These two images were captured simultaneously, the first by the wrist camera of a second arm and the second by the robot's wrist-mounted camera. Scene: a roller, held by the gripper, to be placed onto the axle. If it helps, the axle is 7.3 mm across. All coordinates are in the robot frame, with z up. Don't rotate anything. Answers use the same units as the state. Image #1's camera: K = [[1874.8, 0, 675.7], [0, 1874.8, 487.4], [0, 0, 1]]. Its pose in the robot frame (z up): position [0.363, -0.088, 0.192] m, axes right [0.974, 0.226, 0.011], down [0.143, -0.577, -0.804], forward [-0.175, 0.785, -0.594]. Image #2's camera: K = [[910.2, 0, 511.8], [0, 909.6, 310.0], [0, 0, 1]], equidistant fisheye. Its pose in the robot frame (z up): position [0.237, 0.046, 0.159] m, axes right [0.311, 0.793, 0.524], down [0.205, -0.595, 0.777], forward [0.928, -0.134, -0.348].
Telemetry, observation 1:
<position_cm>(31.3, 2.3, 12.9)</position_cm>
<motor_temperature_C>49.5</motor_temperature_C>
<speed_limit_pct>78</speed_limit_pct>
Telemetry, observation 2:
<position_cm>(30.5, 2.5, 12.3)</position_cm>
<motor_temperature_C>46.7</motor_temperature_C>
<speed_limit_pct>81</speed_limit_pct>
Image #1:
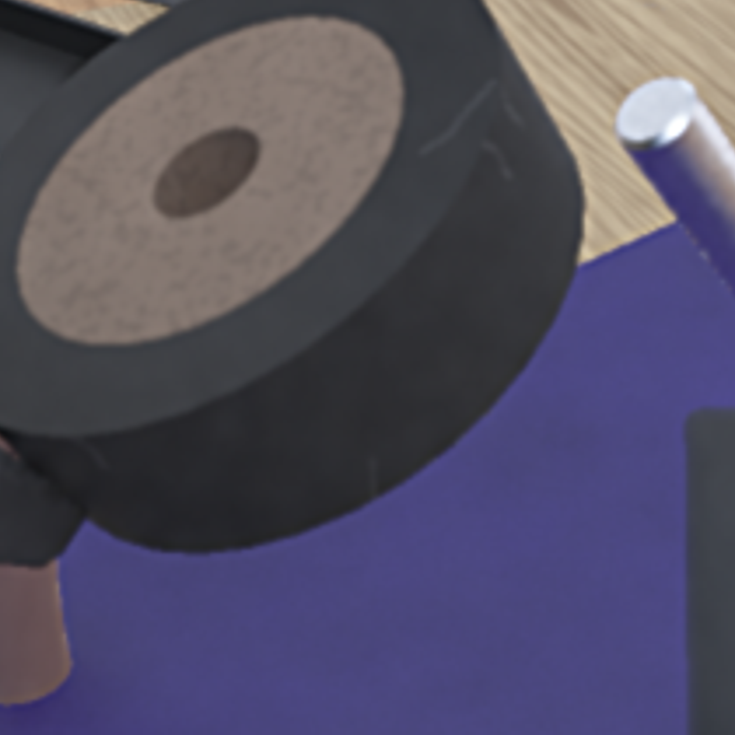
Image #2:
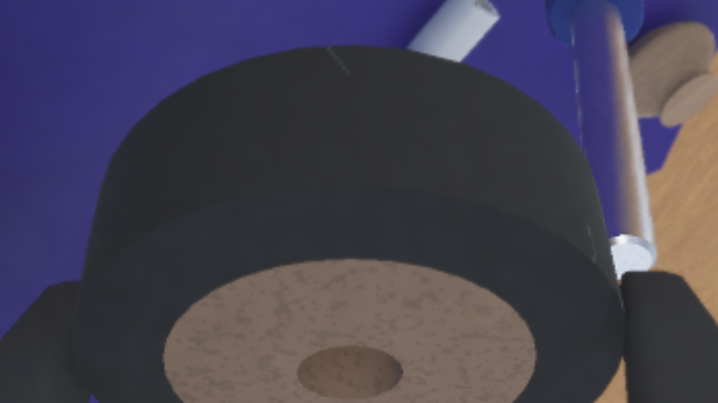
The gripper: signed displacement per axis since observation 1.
(-0.8, 0.2, -0.6)
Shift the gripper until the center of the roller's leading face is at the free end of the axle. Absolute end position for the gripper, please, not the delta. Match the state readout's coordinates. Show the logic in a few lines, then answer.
Now at (30.5, 2.5, 12.3)
Move by (2.2, 1.9, 1.1)
x: 30.5 + 2.2 = 32.7
y: 2.5 + 1.9 = 4.4
z: 12.3 + 1.1 = 13.4
So: (32.7, 4.4, 13.4)
